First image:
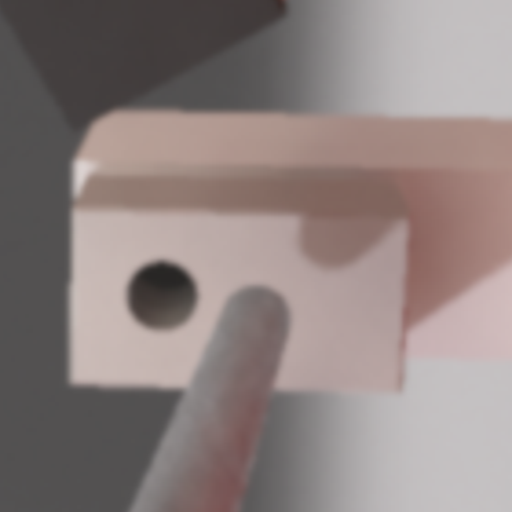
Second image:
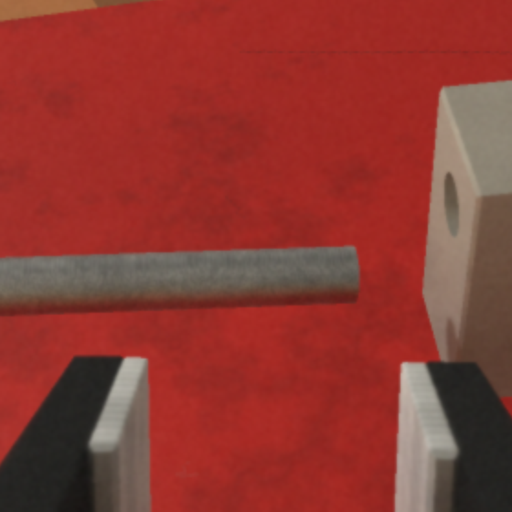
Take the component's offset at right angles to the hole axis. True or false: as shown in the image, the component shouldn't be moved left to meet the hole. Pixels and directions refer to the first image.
False
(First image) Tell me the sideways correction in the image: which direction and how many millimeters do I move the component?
Left, 9.9 mm
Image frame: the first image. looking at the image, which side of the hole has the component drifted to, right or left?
right
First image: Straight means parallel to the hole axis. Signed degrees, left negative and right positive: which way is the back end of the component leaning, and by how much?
-5°
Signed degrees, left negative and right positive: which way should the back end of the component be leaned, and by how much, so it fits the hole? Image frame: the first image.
+5°
